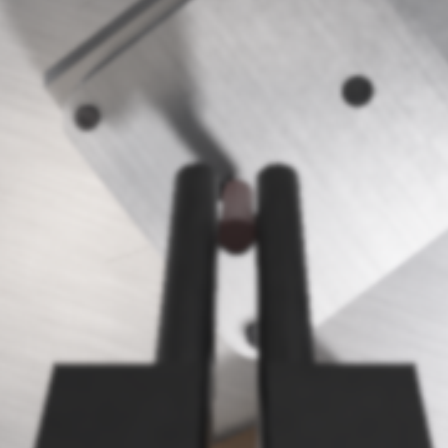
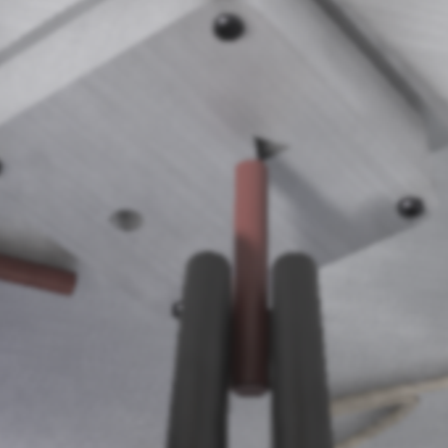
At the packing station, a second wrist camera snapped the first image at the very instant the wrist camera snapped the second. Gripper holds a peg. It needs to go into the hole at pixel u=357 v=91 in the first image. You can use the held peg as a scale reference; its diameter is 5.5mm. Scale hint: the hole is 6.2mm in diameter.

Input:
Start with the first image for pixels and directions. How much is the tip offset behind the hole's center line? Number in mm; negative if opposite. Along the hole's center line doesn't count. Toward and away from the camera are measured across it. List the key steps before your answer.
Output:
The first image: tip at (238,194), hole at (357,91)
The second image: tip at (251,167), hole at (127,220)
Let g be the gap along the axis, d the offset away from the first image's camera, and s the offset to the right in the first image
s ≈ -25.1 mm
In the first image it looks 6.6 mm out along the axis: 0.25 g + 0.93 d + 0.27 s = 6.6
In the second image it looks -10.4 mm out along the axis: 0.78 g - 0.58 d + 0.21 s = -10.4
Solving: g = 3.4 mm, d = 13.5 mm
Final answer: +13.5

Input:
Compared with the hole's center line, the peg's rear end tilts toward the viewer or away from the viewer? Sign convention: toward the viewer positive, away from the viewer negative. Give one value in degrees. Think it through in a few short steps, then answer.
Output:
Tip at (238,194)
30 mm back along its center line: (236,228)
If it were straight, that would be at (237,260)
The difference has a component of 31.2 px toward the viewer
At about 6.52 px/mm, that's 31.2 / 6.52 = 4.8 mm
Its rear end leans asin(4.8 / 30) = 9° that way, so its tip points away from the viewer
Final answer: +9
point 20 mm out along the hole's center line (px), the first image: (371,119)
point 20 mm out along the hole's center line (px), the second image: (114,319)
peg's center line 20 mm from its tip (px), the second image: (250,281)
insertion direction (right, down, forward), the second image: [0.00, -0.63, 0.77]
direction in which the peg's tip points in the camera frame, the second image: [0.00, -0.75, 0.66]
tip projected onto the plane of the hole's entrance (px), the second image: (251,151)
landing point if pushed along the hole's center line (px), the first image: (238,188)

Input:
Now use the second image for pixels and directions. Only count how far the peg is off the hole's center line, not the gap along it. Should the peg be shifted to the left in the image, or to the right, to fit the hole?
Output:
It should be shifted to the left.

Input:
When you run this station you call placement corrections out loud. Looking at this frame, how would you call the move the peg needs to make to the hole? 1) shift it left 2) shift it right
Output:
1
